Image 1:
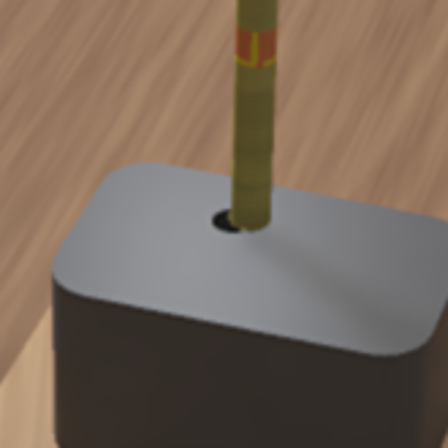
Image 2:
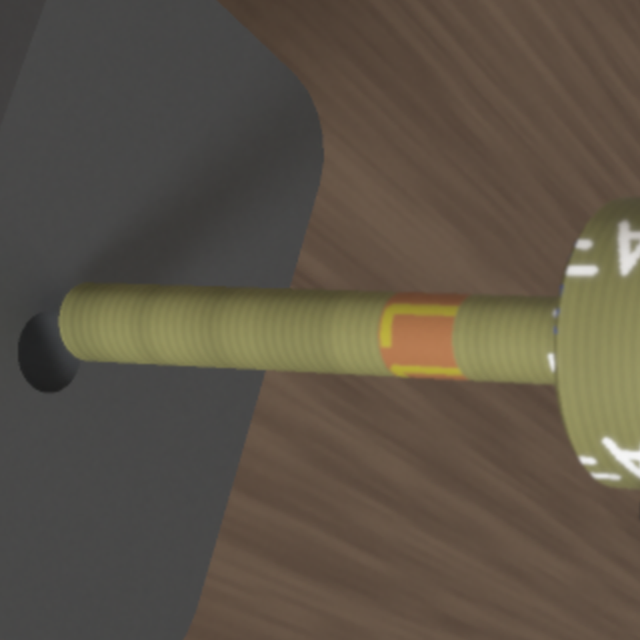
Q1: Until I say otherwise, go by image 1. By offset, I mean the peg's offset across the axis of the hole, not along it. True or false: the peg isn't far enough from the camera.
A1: True
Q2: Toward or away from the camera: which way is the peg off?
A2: Toward the camera
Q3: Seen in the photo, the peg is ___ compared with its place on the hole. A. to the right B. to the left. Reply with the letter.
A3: A
